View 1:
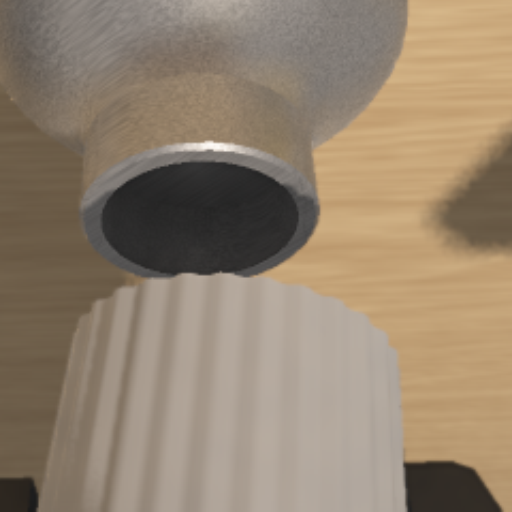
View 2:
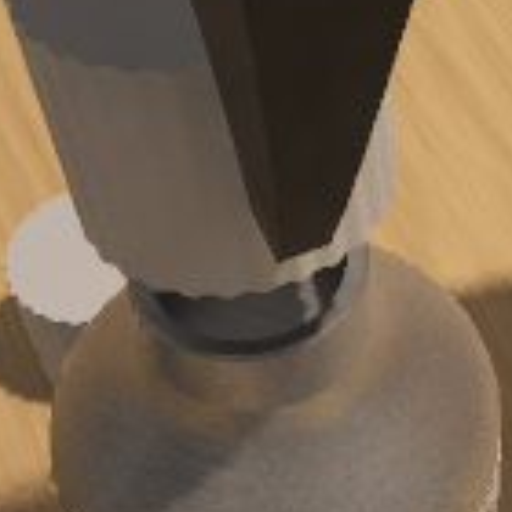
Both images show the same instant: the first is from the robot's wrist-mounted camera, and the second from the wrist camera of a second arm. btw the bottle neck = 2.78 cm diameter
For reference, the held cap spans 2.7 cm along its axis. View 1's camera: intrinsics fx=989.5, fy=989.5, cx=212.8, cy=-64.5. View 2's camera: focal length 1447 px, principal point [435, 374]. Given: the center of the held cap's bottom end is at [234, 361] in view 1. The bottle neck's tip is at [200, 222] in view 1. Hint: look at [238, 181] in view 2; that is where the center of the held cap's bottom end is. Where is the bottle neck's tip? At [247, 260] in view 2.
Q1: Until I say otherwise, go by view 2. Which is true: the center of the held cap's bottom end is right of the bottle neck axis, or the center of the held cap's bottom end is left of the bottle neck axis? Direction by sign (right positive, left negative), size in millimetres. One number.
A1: 0.5
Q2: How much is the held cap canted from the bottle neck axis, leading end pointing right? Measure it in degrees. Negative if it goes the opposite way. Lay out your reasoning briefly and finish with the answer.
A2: Leading end at [238, 181]
10 mm back along its center line: [221, 105]
If it were straight, that would be at [225, 112]
The difference has a component of 3.1 px left
At about 10.26 px/mm, that's 3.1 / 10.26 = 0.3 mm
Its rear end leans asin(0.3 / 10) = 2° that way, so its leading end points right
Answer: 2
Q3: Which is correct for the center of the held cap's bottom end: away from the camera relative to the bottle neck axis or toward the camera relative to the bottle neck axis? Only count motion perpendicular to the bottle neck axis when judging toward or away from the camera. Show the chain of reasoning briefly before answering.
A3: View 2: leading end at [238, 181], bottle neck at [247, 260]
View 1: leading end at [234, 361], bottle neck at [200, 222]
Let g be the gap along the axis, d the offset away from view 2's camera, and s the offset to the right in view 2
s ≈ 0.5 mm
In view 2 it looks 8.1 mm out along the axis: 0.64 g + 0.77 d = 8.1
In view 1 it looks 13.8 mm out along the axis: 0.83 g - 0.12 d - 0.55 s = 13.8
Solving: g = 16.5 mm, d = -3.2 mm
Answer: Toward
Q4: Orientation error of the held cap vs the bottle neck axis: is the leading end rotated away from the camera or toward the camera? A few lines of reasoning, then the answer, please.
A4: If it were straight, the held cap would be seen about 43° from end-on
It's seen about 49° from end-on
Its rear end leans 49 - 43 = 6° away from the camera, so its leading end points toward the camera
Answer: Toward
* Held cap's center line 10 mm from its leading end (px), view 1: [226, 463]
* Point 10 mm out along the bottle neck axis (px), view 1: [202, 302]
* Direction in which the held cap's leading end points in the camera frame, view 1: [0.09, -0.64, 0.76]
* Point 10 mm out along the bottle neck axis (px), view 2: [236, 202]
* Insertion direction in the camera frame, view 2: [0.01, 0.57, 0.82]
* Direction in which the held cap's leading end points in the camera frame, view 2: [0.06, 0.65, 0.76]
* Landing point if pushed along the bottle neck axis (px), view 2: [256, 280]
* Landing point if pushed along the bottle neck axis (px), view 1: [227, 222]
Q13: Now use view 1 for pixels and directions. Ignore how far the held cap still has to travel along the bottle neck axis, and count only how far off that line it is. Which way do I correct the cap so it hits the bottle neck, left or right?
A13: left
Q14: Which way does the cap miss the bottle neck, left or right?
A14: right
